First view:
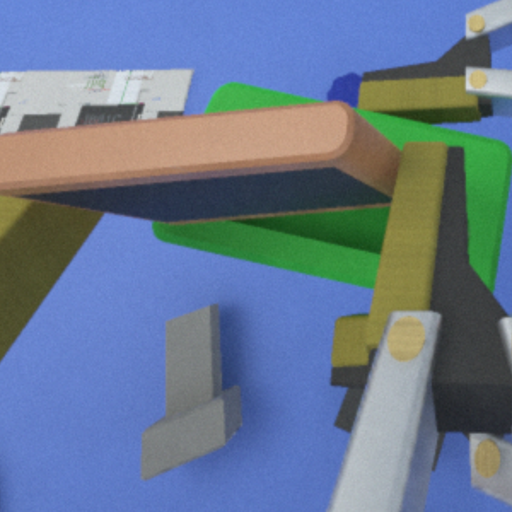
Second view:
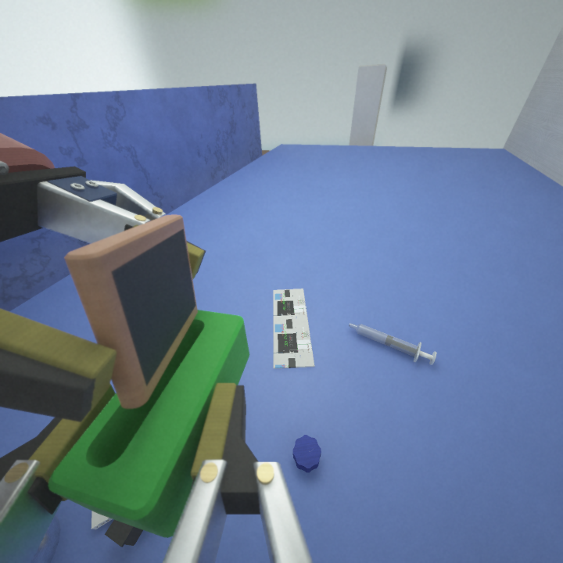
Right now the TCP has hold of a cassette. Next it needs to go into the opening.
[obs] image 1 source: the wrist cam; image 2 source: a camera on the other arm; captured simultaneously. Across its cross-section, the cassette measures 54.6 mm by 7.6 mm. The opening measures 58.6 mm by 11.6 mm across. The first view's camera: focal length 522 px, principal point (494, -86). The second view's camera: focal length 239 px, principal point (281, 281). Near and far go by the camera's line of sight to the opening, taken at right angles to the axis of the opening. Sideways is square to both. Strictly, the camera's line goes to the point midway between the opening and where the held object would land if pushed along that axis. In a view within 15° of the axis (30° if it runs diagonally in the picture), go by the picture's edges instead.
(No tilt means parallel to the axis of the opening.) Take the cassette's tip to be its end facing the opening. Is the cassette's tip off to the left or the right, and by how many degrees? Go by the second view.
The left, 9°
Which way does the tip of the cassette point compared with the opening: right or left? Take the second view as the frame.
Left
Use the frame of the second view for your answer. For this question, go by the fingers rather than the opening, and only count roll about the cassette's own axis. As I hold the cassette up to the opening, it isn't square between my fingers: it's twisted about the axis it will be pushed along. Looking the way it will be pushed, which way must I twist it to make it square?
Clockwise
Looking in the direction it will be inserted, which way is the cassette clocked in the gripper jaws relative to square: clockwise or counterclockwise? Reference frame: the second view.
Counterclockwise
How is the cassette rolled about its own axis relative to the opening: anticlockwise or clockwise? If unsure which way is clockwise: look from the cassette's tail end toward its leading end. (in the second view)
Anticlockwise
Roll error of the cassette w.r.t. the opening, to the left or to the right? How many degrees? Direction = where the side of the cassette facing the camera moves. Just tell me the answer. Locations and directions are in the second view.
Right, 14 deg
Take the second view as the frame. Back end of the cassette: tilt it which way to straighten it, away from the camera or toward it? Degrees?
Toward the camera, 8°
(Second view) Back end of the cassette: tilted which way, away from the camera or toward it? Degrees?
Away from the camera, 8°
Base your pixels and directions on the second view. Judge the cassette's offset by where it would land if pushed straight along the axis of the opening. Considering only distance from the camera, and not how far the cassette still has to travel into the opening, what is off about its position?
It is too far from the camera
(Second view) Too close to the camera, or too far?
Too far.
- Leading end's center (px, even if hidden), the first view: (295, 194)
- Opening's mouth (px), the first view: (337, 211)
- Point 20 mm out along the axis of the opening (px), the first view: (321, 202)
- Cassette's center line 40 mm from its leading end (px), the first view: (182, 153)
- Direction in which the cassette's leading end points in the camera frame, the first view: [0.10, 0.58, 0.81]
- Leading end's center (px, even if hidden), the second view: (169, 347)
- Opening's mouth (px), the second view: (158, 374)
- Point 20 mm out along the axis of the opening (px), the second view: (138, 339)
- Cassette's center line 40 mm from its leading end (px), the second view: (146, 247)
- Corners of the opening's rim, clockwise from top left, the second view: (185, 318), (208, 321), (111, 471), (77, 460)
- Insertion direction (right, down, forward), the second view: [0.03, 0.81, 0.59]
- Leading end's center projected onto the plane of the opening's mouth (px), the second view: (173, 356)
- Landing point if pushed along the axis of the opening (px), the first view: (301, 197)
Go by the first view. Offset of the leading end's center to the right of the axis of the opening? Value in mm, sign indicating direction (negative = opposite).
-8
